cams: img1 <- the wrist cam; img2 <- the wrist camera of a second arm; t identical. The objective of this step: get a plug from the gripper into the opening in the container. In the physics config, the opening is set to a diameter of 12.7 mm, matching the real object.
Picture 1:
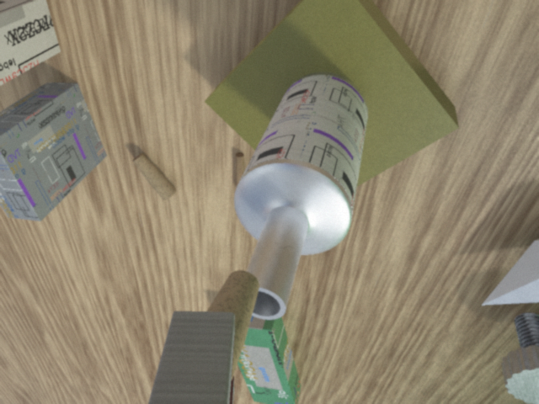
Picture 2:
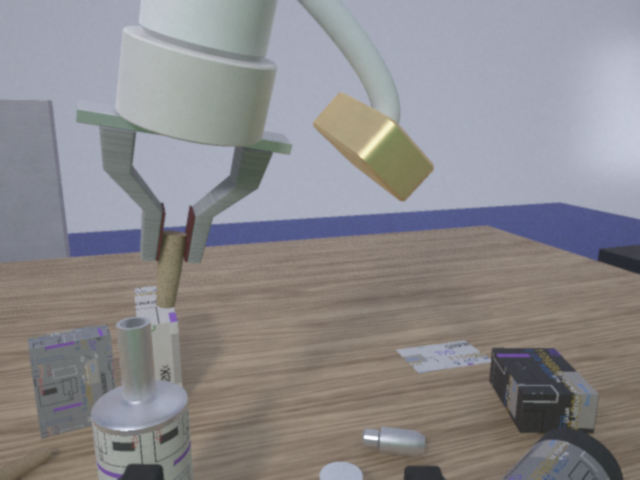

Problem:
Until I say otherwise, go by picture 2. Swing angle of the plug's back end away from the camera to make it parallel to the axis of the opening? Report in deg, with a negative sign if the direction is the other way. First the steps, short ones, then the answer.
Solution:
Tip at (165, 305)
30 mm back along its center line: (171, 248)
If it were straight, that would be at (161, 248)
The difference has a component of 0.0 px toward the camera
At about 0.49 px/mm, that's 0.0 / 0.49 = 0.0 mm
Its back end leans asin(0.0 / 30) = 0° that way
Answer: 0
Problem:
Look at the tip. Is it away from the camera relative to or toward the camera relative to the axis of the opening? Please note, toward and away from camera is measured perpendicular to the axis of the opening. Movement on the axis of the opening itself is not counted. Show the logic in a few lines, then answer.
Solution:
Picture 2: tip at (165, 305), opening at (133, 322)
Picture 1: tip at (243, 283), opening at (260, 303)
Let g be the gap along the axis, d the offset away from picture 2's camera, and s the offset to the right in picture 2
s ≈ 15.8 mm
In picture 2 it looks 6.7 mm out along the axis: 0.93 g + 0.36 d - 0.01 s = 6.7
In picture 1 it looks -6.3 mm across the axis (right is positive): -0.99 d - 0.13 s = -6.3
Solving: g = 5.7 mm, d = 4.3 mm
Answer: away
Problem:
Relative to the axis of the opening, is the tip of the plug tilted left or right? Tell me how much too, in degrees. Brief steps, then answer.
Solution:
Tip at (165, 305)
30 mm back along its center line: (171, 248)
If it were straight, that would be at (161, 248)
The difference has a component of 10.7 px right
At about 2.1 px/mm, that's 10.7 / 2.1 = 5.1 mm
Its back end leans asin(5.1 / 30) = 10° that way, so its tip points left
Answer: left, 10 degrees
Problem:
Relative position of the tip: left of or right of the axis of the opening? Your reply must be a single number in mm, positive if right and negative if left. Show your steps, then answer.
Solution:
Tip at (165, 305), opening at (133, 322)
Gap along the axis ≈ 5.7 mm
Pushed straight in, it lands at (166, 315)
Its miss has a component of 33.2 px right
Scale that way ≈ 2.1 px/mm
Offset = 33.2 / 2.1 = 15.8 mm
Answer: 15.8
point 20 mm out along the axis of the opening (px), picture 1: (241, 361)
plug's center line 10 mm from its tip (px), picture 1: (232, 308)
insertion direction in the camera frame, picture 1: [0.25, -0.62, 0.74]
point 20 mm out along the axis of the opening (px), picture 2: (129, 284)
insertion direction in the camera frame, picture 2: [0.00, 0.97, 0.24]
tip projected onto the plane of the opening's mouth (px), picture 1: (249, 268)
